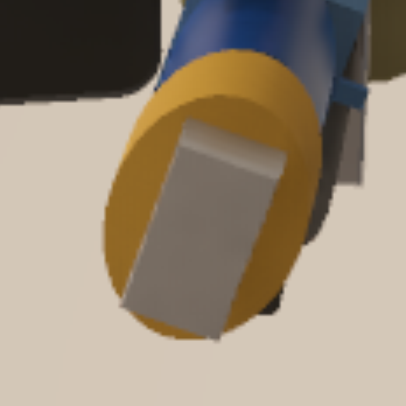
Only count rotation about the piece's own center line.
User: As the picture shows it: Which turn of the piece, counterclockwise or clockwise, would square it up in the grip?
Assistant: counterclockwise
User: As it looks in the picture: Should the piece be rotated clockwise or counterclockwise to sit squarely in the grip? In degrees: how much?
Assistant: 17° counterclockwise
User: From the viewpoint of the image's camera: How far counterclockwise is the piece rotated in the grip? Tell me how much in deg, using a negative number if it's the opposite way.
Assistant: -17
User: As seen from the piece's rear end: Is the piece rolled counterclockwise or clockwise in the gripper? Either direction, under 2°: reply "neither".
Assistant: counterclockwise
